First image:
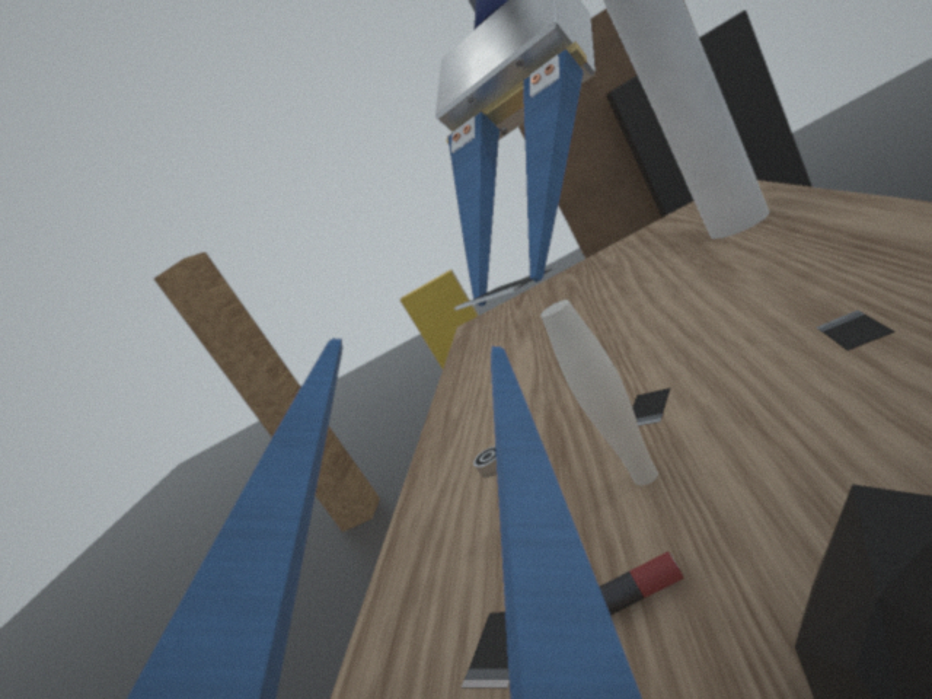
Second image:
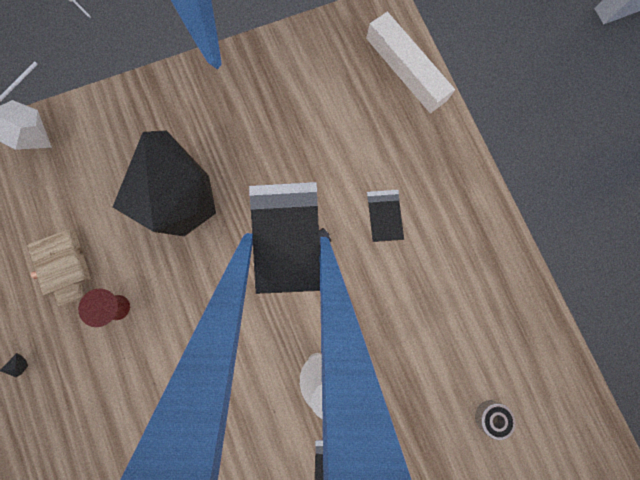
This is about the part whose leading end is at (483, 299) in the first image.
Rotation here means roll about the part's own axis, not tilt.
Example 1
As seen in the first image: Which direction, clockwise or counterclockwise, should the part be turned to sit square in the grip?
counterclockwise
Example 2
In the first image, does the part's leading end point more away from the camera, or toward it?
toward
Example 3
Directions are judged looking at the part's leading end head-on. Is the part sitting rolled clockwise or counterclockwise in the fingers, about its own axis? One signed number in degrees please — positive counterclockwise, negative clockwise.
-6
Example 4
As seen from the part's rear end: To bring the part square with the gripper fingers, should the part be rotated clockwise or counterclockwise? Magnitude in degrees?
clockwise, 6 degrees
